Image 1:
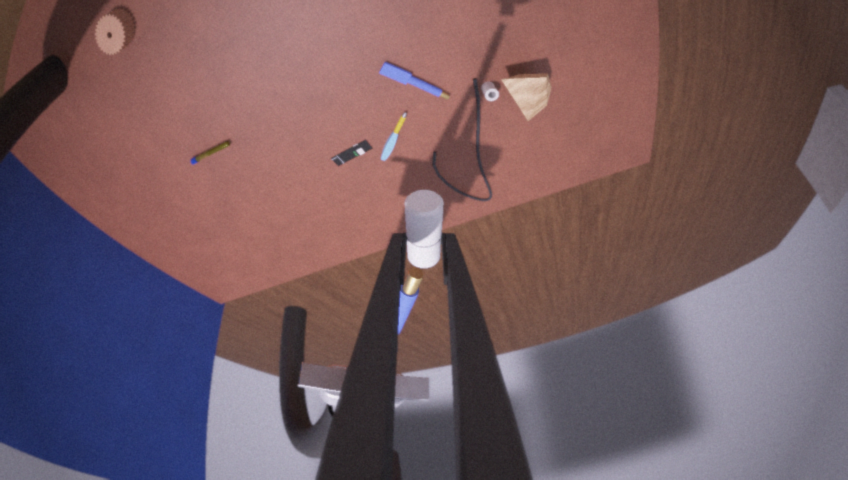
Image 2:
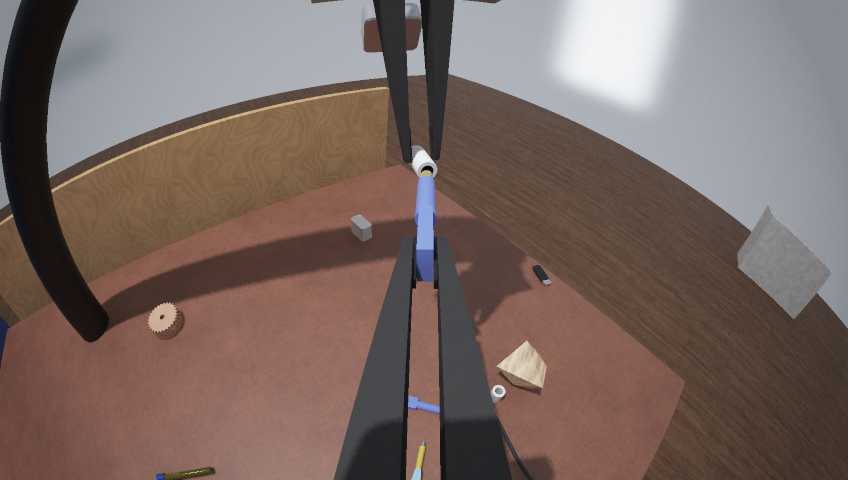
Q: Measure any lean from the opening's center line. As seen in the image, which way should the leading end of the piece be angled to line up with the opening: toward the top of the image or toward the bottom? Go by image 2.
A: top
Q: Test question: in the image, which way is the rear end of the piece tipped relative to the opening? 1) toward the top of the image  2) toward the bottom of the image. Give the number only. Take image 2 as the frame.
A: 1
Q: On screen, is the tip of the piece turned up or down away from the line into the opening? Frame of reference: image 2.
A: down
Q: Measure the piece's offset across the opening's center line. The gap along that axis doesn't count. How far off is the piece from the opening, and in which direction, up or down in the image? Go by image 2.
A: 2.1 mm up
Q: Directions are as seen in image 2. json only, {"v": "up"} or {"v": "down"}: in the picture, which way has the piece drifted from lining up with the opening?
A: {"v": "up"}
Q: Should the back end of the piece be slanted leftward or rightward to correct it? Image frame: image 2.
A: It should be slanted rightward.
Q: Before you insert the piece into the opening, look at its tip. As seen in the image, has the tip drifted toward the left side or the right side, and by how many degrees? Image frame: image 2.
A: The right side, 16 degrees
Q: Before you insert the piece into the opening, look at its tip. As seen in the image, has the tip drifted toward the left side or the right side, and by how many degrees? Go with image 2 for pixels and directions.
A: The right side, 16 degrees
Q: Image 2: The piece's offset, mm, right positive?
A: -3.3 mm
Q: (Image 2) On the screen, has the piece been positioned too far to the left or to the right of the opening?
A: It has been positioned too far to the left.
